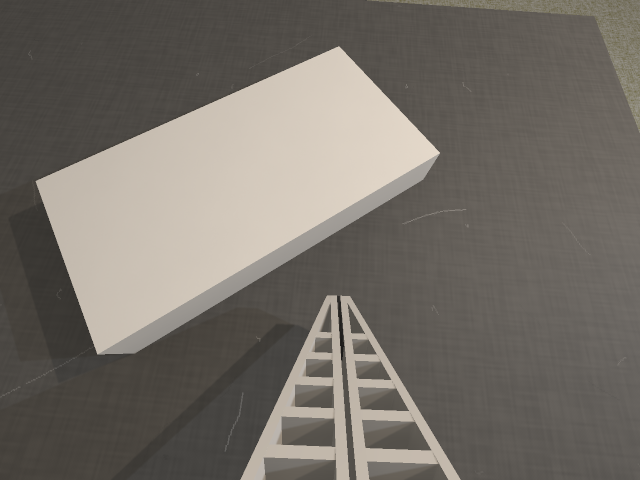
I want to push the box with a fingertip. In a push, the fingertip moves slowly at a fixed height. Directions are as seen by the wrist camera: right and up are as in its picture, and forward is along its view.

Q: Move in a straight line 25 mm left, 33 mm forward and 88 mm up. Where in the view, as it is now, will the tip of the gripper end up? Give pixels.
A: (292, 145)

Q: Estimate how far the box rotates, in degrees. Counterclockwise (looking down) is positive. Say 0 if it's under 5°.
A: 30
